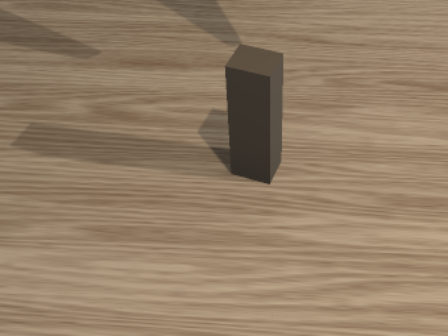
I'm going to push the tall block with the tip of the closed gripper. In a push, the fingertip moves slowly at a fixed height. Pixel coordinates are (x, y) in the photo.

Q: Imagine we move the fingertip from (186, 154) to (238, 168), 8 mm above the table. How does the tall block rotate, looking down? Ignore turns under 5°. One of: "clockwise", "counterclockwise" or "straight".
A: counterclockwise

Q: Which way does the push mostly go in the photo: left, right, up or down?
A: right
